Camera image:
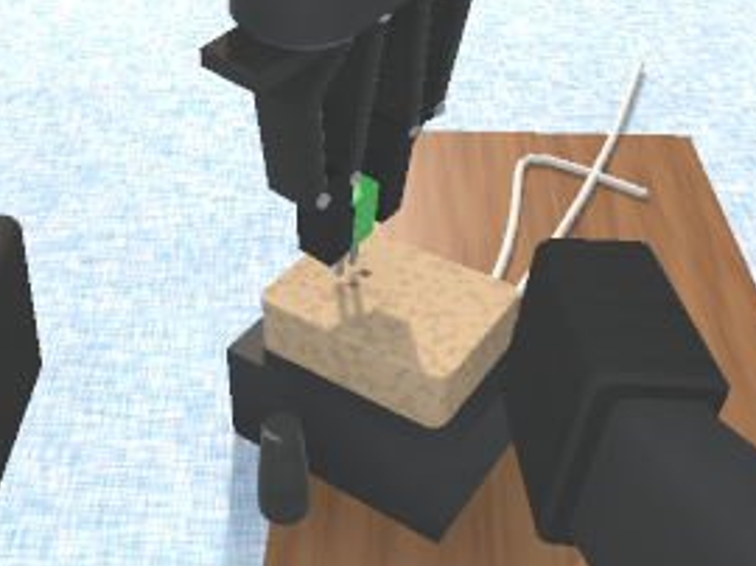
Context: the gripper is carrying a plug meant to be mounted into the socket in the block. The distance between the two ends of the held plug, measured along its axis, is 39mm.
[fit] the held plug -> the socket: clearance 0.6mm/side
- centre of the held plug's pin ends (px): (345, 268)
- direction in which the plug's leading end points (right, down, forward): [0.04, 0.67, 0.74]
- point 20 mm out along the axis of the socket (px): (361, 234)
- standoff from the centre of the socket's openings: 2.5 mm
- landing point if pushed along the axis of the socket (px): (345, 273)
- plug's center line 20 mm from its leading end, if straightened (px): (346, 224)

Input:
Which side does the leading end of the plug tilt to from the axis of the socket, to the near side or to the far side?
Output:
far side

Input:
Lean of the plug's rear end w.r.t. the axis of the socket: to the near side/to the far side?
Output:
near side

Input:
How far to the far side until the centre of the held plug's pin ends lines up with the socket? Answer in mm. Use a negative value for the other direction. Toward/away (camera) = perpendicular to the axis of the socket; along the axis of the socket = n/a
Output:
-2.7

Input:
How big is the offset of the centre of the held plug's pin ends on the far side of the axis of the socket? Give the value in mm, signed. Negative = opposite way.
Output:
2.7

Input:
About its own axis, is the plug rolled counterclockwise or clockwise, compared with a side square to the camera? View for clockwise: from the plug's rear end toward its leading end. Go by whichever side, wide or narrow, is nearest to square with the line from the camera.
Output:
clockwise

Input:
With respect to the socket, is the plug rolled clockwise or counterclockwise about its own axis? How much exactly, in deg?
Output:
Hard to tell from this view: somewhere between 32° clockwise and 6° counterclockwise. A closer look or another angle would help.

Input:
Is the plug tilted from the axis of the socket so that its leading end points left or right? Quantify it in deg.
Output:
3° left

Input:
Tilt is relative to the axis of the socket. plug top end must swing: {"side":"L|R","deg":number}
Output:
{"side":"L","deg":3}
